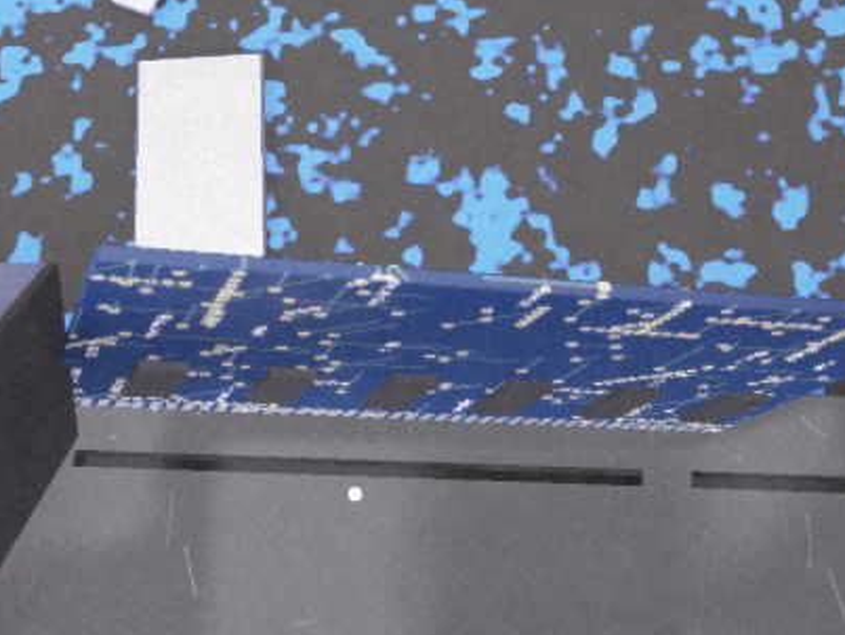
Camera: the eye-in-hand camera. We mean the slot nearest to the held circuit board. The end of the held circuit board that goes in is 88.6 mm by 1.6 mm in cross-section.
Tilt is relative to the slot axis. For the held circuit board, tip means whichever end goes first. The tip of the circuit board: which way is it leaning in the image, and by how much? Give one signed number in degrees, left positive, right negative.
20°

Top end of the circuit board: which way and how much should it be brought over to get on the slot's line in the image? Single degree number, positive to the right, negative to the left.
-20°

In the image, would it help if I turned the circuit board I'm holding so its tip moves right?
Yes

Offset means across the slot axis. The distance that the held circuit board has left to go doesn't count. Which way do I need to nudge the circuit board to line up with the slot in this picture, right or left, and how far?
Left, 9.9 mm

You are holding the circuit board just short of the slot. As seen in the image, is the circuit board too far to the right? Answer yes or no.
Yes

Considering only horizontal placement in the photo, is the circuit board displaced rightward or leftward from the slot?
It's displaced rightward.

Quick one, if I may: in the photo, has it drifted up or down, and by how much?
Down, 1.1 mm

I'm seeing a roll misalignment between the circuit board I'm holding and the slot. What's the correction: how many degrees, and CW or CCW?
4° CW

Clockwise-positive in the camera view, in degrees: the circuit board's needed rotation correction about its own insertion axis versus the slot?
4°

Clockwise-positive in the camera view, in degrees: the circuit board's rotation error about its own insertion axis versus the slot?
-4°
